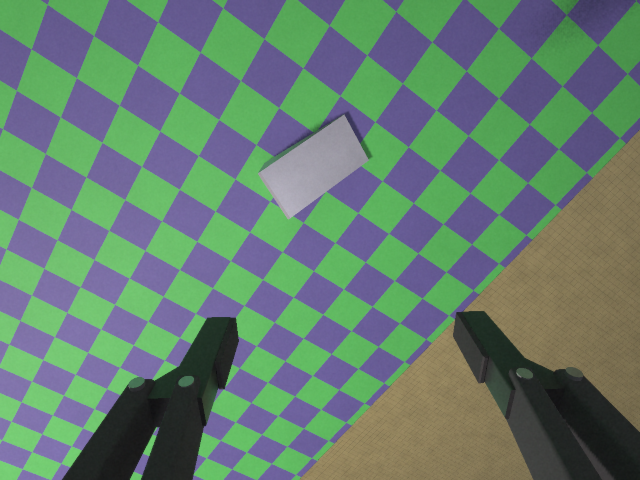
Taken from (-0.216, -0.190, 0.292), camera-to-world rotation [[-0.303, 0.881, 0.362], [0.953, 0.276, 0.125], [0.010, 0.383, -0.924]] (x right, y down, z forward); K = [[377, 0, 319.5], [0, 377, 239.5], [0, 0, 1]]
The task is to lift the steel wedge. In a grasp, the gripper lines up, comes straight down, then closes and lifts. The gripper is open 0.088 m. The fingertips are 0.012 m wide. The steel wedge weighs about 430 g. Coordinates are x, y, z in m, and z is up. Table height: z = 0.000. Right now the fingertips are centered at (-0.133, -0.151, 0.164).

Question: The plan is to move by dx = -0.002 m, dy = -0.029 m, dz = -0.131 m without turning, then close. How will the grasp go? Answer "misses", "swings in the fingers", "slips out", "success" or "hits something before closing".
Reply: slips out

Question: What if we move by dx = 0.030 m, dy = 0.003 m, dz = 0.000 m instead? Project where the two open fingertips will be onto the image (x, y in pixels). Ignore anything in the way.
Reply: (228, 385) and (430, 380)

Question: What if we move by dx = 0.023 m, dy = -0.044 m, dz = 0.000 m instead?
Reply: (120, 347) and (332, 342)

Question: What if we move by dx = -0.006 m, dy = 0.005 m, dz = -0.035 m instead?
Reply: (264, 279) and (444, 275)

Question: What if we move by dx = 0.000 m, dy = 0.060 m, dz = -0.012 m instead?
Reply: (371, 345) and (563, 340)

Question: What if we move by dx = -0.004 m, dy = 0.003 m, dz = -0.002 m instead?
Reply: (247, 321) and (462, 316)

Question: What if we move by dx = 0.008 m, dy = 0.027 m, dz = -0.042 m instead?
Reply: (299, 304) and (466, 300)

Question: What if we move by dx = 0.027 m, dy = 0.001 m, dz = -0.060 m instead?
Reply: (249, 305) and (400, 301)

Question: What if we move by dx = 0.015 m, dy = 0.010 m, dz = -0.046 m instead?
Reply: (265, 304) and (428, 300)
